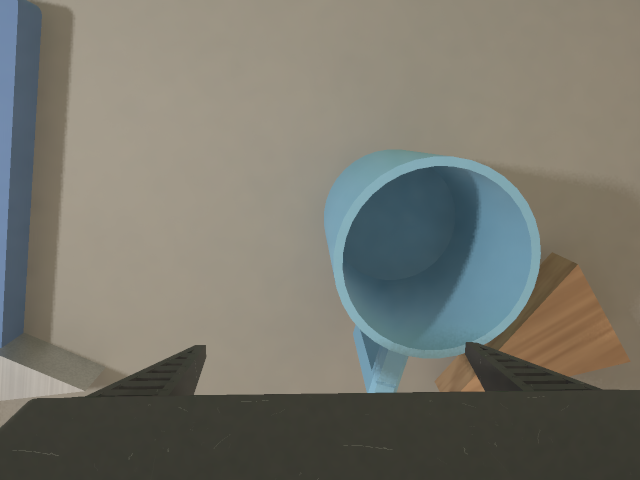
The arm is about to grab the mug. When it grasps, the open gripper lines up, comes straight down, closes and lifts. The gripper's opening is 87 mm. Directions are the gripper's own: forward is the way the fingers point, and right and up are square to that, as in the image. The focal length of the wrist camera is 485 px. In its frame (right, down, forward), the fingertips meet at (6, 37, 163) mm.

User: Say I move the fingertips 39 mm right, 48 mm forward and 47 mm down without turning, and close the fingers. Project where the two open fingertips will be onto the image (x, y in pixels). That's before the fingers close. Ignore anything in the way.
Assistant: (319, 400) and (509, 397)

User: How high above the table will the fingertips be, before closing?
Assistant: 80 mm

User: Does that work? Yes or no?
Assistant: No

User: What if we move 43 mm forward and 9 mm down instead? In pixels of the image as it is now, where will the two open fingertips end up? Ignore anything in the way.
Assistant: (227, 325) and (431, 323)
